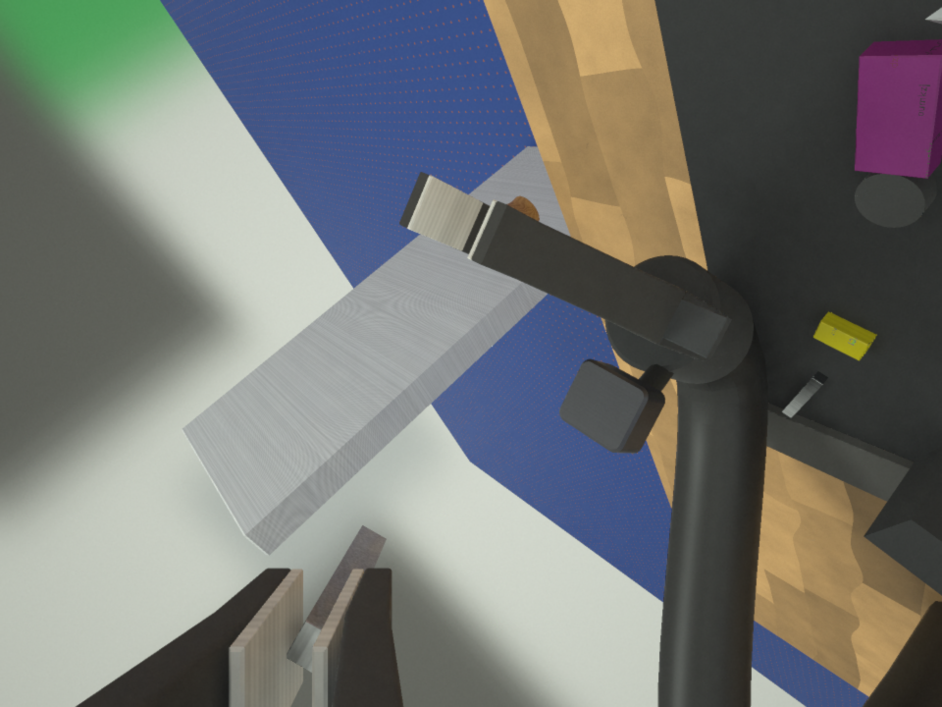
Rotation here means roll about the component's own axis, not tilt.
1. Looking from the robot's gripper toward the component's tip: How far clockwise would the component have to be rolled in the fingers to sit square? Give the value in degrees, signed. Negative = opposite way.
-29.7

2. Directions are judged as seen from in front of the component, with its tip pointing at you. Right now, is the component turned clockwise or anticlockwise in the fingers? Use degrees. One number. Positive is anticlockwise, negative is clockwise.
29.7
